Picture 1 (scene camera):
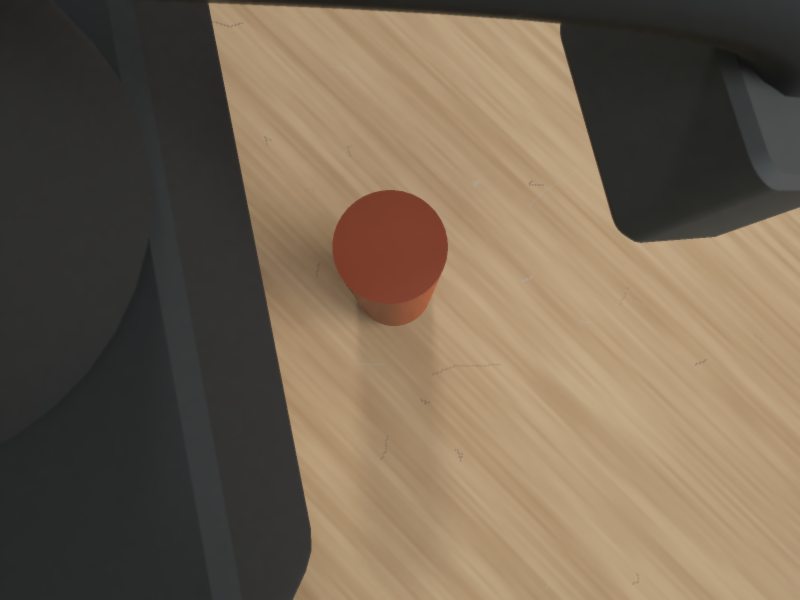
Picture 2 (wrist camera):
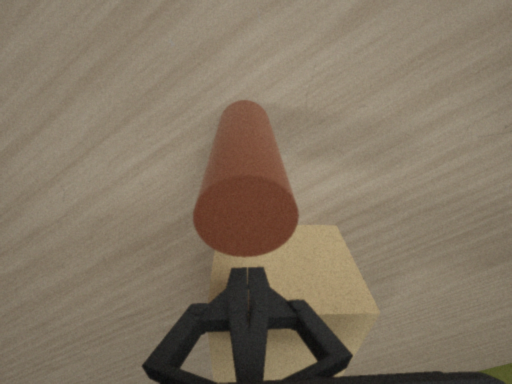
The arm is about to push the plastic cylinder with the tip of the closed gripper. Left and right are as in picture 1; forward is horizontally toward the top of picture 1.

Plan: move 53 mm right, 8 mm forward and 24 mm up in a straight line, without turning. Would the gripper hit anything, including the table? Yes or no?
Yes
